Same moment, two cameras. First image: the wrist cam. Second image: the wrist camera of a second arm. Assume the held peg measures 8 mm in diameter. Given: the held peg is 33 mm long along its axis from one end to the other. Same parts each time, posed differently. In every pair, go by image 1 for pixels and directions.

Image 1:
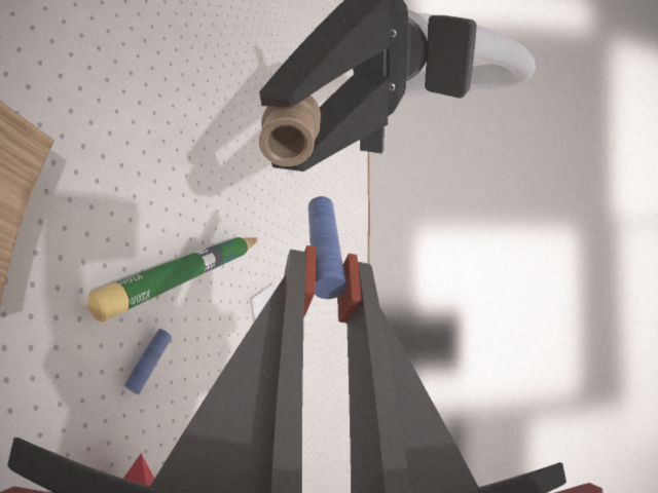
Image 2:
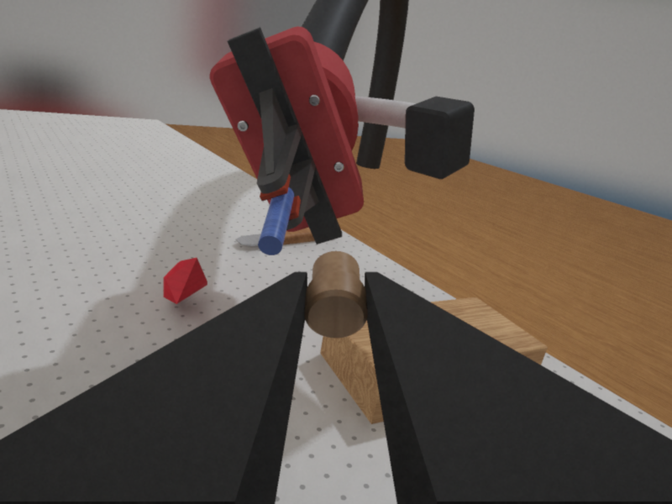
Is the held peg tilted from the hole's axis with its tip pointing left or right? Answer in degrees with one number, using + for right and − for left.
-3
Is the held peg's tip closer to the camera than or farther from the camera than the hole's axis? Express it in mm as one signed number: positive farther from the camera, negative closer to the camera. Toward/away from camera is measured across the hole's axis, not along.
19.8
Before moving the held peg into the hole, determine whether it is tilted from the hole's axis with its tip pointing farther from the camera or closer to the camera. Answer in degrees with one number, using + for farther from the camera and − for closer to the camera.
3

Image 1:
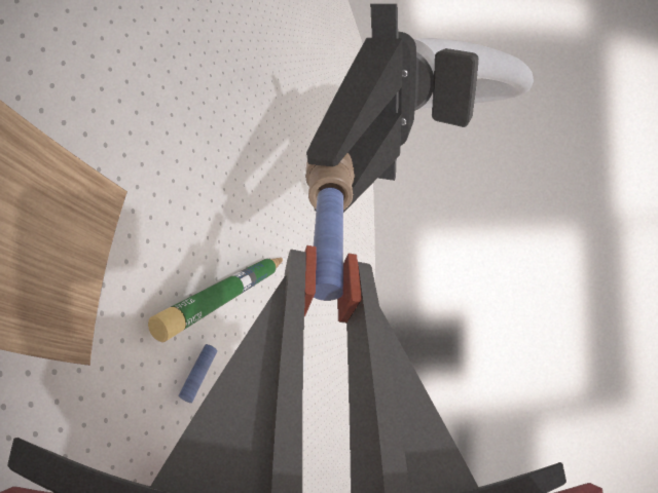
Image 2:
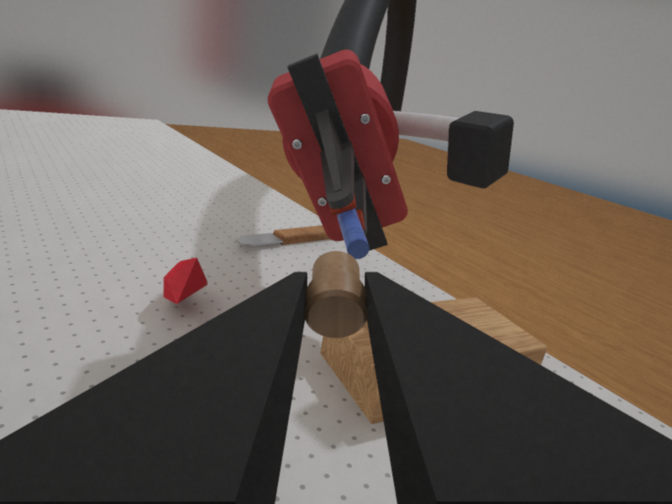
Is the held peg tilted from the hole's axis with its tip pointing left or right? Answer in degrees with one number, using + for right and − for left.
3
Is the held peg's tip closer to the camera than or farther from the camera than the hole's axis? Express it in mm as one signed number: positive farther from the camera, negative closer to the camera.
-7.9
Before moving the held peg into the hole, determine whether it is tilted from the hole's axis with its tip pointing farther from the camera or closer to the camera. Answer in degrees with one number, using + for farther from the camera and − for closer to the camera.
-7

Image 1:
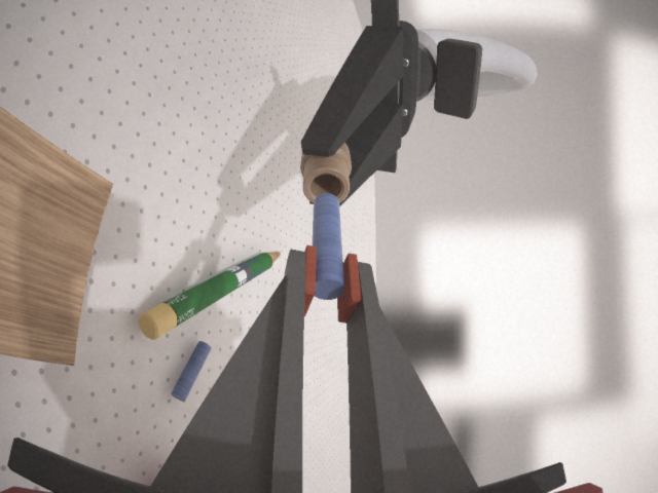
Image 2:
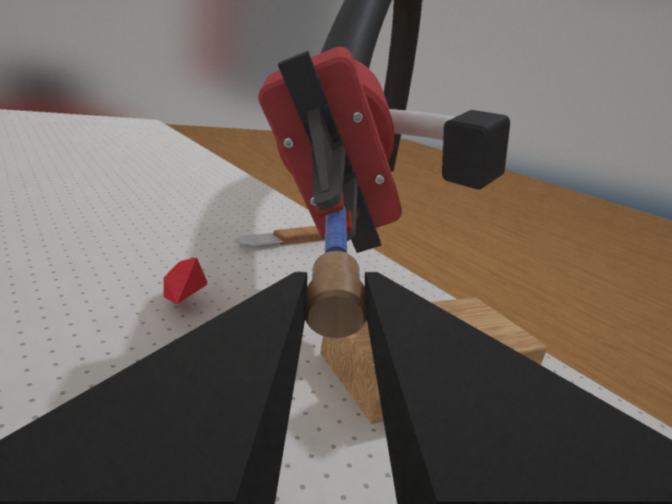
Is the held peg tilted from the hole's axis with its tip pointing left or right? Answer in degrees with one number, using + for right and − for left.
0
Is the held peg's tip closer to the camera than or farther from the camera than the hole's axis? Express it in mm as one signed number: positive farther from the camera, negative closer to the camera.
0.0
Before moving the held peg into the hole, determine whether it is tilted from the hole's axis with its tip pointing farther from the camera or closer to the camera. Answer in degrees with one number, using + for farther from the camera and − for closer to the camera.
0

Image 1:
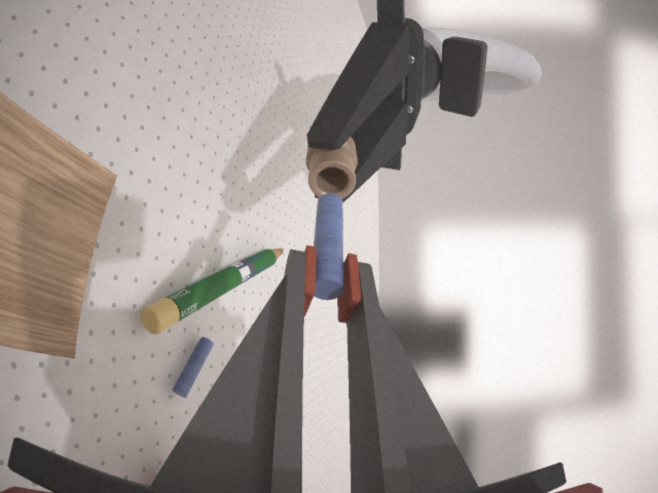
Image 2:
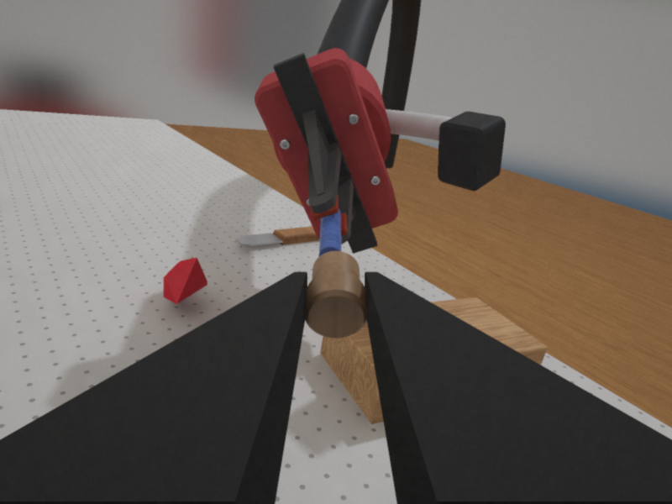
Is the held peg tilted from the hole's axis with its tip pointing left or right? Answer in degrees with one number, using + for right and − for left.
2
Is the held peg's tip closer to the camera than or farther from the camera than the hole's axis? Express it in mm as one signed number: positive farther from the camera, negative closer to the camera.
2.1
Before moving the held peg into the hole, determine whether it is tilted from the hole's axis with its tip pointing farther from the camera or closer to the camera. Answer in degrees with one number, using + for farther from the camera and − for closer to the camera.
0

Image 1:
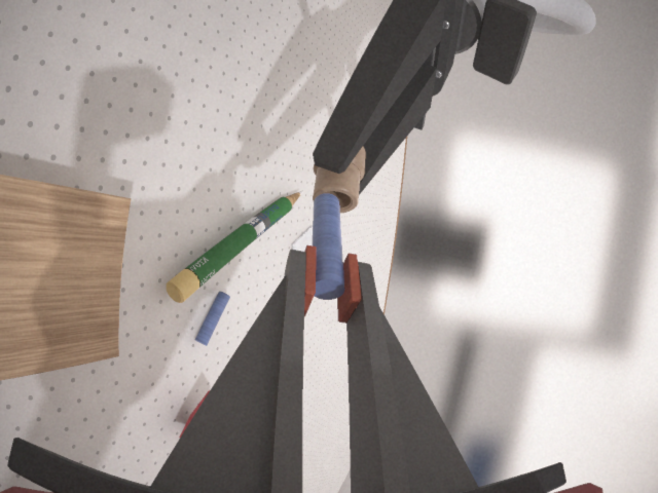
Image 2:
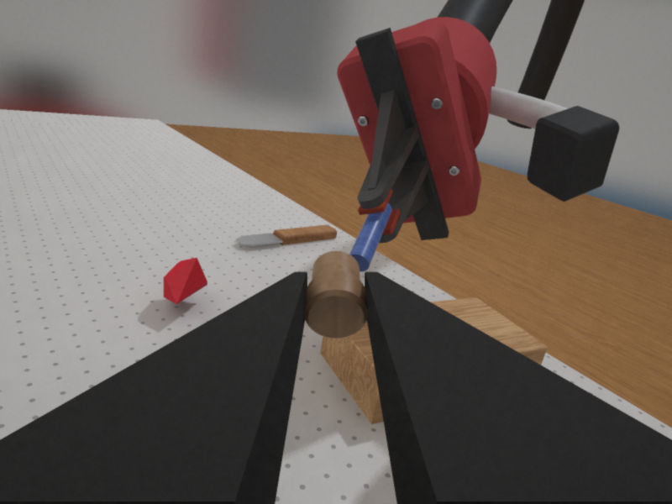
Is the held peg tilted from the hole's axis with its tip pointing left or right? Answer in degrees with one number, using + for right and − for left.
-5
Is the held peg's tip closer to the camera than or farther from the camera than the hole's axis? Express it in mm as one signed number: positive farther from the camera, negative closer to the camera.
-7.3
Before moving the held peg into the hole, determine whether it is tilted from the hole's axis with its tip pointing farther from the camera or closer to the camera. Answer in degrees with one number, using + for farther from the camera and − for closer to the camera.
20
